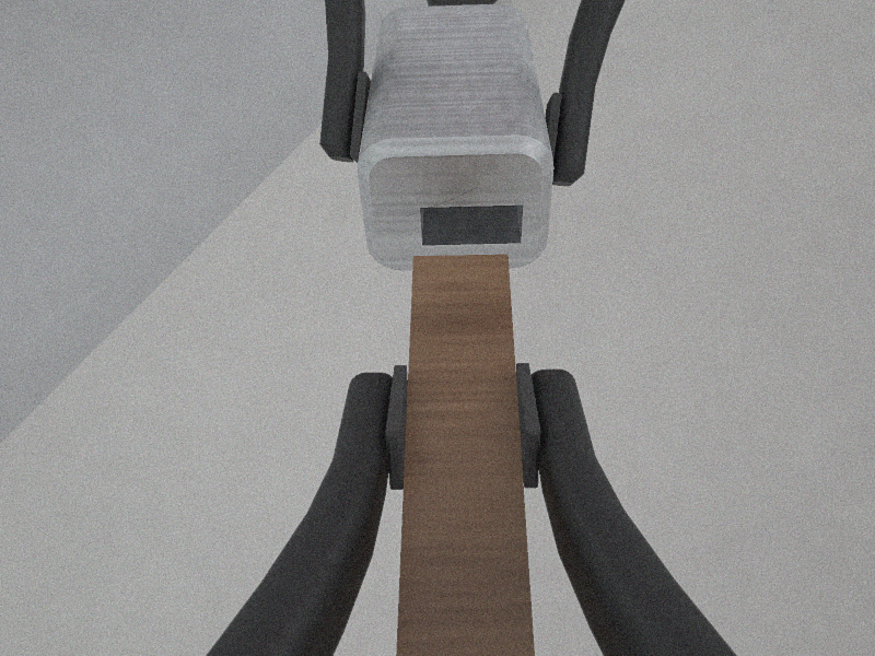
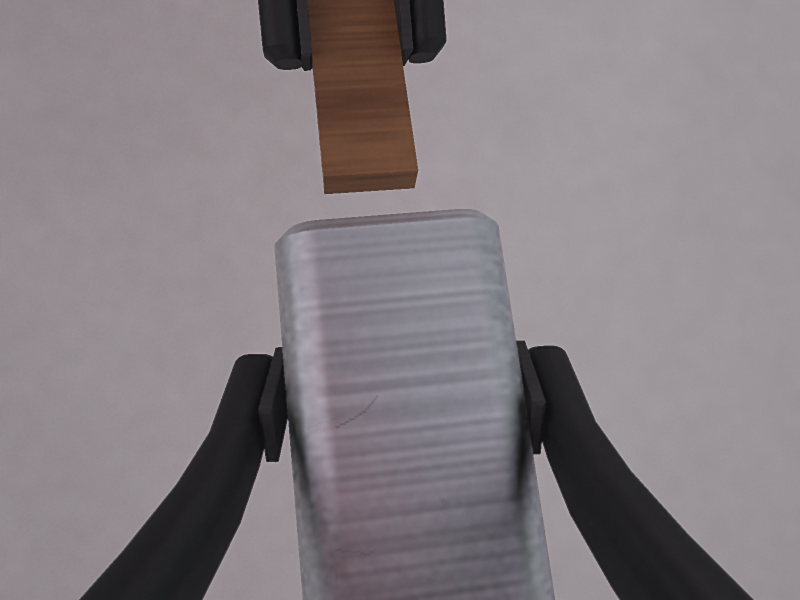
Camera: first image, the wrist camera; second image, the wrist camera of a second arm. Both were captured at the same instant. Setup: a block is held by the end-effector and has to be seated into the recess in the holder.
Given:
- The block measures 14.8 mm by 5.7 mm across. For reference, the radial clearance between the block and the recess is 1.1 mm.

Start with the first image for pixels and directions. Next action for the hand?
Tilt the block's back end 7° towards the camera, pivoting on its tip. Shift the block 2.0 mm right. Then push it straight in.

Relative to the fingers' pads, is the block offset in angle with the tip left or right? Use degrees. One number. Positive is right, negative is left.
0
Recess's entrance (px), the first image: (471,225)
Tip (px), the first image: (460,267)
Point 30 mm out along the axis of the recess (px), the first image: (476,356)
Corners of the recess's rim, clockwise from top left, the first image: (419,207), (523,205), (521,243), (422,245)
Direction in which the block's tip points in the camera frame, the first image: [0.01, -0.79, 0.61]
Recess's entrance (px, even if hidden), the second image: (365,245)
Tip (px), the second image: (370,182)
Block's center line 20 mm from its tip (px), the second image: (358,77)
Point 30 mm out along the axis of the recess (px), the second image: (346,69)
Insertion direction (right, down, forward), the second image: [0.11, 0.97, -0.20]
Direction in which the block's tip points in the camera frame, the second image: [0.12, 0.94, -0.32]
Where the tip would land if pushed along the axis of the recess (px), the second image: (377,244)
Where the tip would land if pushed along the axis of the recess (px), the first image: (459,228)
